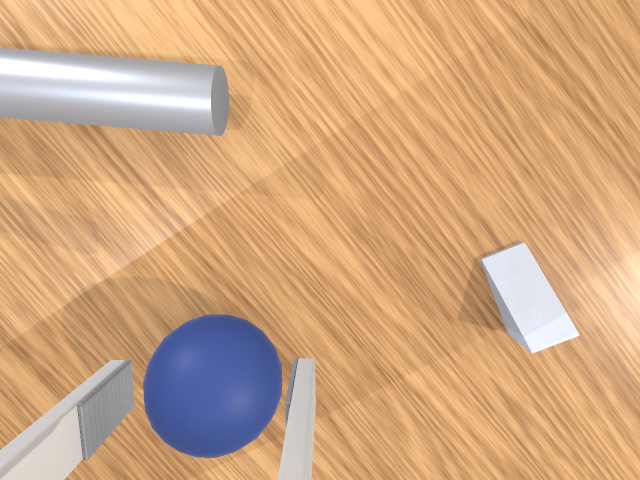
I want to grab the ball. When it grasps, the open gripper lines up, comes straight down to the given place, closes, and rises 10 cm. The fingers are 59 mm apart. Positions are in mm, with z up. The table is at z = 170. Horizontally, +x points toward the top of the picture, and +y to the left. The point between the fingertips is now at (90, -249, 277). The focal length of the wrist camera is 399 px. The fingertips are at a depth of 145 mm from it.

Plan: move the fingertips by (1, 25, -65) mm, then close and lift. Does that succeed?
No.
